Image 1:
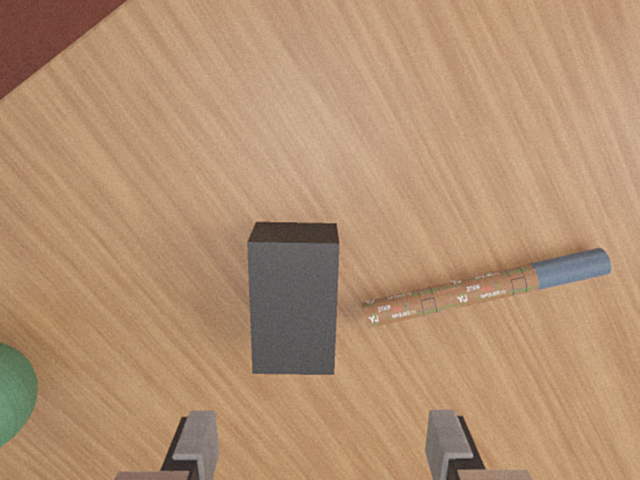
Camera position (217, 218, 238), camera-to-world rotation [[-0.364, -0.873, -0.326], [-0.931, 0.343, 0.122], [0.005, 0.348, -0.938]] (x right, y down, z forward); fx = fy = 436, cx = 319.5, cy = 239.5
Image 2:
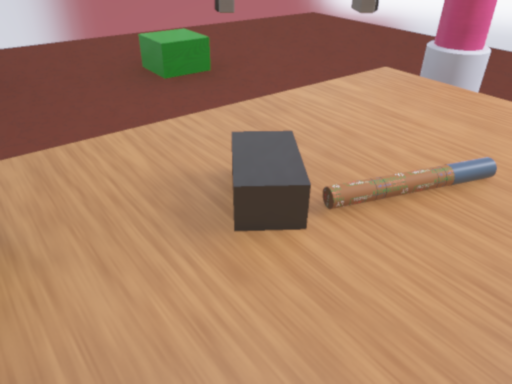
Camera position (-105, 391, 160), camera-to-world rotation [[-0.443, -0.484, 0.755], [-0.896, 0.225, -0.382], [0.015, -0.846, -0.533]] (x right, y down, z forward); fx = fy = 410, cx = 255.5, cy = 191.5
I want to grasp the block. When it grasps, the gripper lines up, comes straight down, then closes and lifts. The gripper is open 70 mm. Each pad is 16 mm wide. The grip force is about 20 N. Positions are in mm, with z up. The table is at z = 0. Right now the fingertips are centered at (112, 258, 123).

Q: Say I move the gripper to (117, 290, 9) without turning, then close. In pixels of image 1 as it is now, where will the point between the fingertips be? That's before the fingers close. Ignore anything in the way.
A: (266, 294)

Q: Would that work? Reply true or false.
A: false

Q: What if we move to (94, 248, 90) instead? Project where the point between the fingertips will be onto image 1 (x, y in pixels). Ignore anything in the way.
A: (358, 398)

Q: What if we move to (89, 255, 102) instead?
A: (350, 433)

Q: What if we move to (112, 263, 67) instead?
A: (310, 341)

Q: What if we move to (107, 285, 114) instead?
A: (257, 444)

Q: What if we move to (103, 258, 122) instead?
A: (331, 449)

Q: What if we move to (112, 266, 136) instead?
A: (297, 472)

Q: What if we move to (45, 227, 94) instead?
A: (441, 474)

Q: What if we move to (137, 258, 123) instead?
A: (294, 375)
